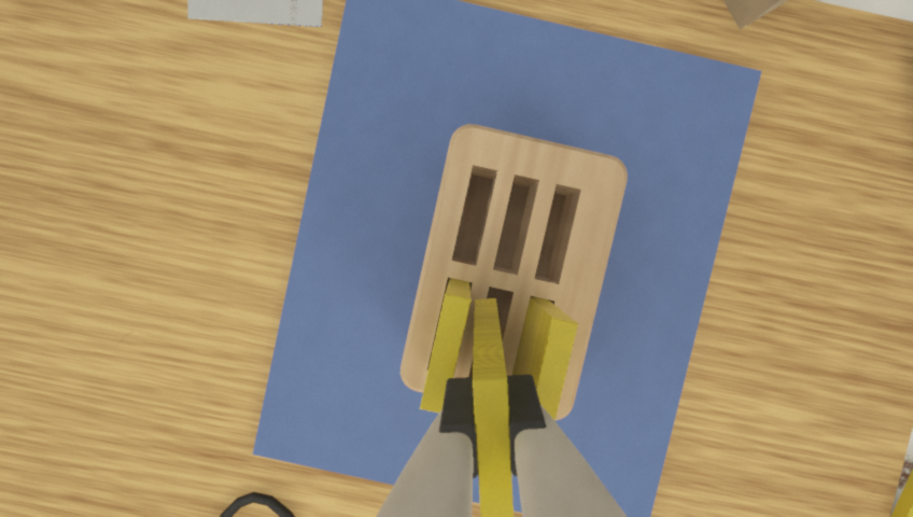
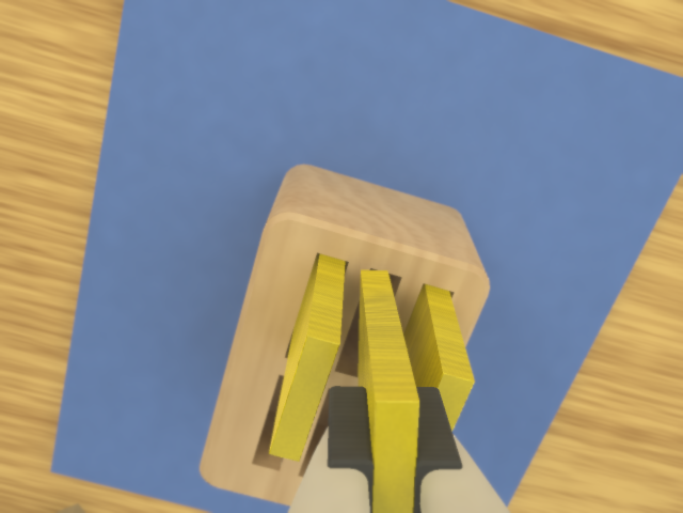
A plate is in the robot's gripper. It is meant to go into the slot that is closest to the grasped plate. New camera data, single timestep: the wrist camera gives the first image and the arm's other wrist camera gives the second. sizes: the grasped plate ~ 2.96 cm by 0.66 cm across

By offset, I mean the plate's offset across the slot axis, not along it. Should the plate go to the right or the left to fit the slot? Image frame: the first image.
It should go to the right.

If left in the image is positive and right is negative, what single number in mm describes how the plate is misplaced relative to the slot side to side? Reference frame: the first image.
+1.1 mm

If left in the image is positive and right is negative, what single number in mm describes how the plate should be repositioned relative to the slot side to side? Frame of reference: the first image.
-1.1 mm

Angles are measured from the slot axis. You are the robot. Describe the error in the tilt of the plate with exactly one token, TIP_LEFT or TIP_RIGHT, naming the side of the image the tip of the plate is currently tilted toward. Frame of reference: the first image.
TIP_RIGHT

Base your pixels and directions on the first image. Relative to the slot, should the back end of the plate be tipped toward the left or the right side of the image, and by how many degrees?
Toward the right side, 1.6 degrees

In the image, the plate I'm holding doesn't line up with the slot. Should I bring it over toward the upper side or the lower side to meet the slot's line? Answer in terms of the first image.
upper

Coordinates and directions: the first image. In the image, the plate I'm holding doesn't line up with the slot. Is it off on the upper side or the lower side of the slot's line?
lower

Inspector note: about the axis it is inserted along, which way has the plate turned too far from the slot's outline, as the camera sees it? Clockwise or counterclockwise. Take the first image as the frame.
counterclockwise

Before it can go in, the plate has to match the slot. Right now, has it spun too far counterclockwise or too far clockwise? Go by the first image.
counterclockwise

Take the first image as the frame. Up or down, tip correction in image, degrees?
Down 6.6°
